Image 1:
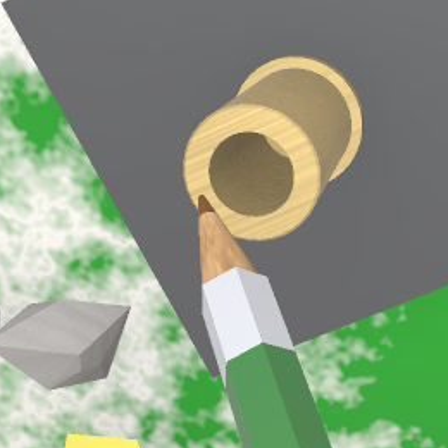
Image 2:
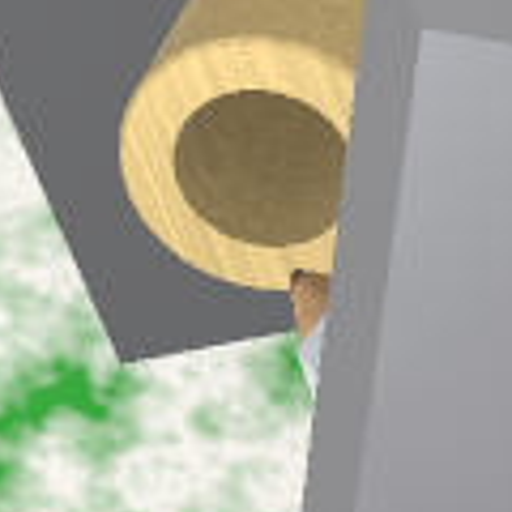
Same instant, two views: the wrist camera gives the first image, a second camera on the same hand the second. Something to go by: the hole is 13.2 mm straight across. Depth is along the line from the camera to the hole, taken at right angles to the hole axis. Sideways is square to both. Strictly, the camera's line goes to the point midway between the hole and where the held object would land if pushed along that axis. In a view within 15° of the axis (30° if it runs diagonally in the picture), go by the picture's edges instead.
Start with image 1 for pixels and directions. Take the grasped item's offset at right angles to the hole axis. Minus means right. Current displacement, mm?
8 mm

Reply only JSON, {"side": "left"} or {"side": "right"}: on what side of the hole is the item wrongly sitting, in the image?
{"side": "left"}

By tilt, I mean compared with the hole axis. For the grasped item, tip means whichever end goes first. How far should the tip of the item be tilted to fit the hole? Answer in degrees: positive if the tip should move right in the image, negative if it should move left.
+23°

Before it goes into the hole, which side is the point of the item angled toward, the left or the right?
It's angled toward the left.

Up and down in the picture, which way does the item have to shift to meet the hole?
Up

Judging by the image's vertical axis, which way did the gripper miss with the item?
Down

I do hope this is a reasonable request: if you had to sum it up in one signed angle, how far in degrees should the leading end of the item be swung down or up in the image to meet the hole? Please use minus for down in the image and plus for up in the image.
-24°

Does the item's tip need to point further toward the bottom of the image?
Yes
